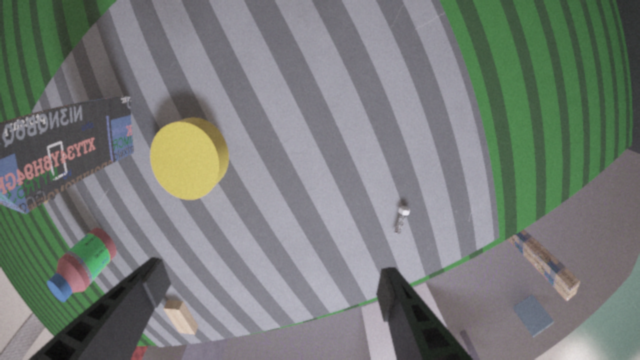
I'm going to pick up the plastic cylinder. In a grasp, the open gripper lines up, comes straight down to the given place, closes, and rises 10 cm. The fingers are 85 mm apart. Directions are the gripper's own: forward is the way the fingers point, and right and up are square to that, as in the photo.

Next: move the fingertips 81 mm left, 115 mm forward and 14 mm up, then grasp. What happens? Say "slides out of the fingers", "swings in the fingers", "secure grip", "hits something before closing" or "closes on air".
secure grip

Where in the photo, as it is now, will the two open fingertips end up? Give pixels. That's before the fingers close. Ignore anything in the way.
[149, 160] and [240, 158]

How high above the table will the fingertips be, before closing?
17 mm
